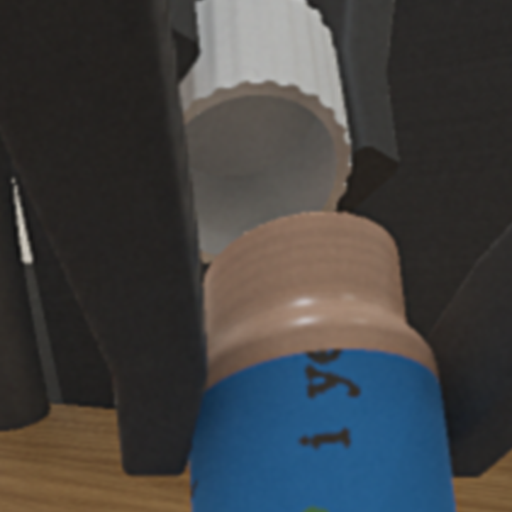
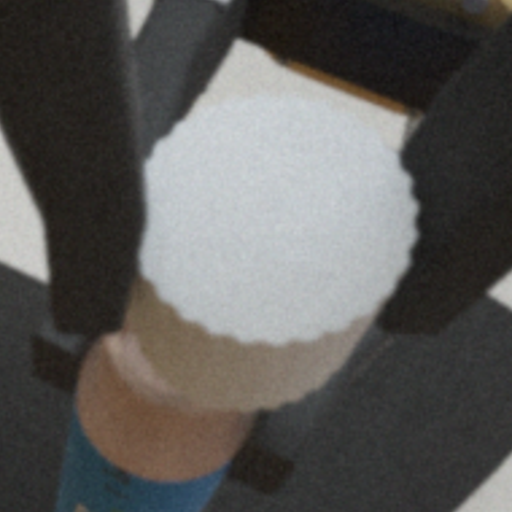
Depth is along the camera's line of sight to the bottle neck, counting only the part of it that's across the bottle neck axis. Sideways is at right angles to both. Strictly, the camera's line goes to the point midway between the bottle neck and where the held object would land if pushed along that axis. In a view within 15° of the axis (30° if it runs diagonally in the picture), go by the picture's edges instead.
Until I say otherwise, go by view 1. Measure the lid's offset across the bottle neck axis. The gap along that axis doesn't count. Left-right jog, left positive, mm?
-7.1 mm
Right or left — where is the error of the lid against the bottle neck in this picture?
Left
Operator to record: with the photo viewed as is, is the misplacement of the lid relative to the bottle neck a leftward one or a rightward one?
Leftward
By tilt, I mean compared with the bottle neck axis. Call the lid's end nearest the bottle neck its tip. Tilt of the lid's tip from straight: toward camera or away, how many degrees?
Toward, 12°
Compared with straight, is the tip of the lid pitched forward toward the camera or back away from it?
The tip is pitched forward toward the camera.
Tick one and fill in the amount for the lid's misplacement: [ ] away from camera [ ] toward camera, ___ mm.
Away from camera, 2.1 mm
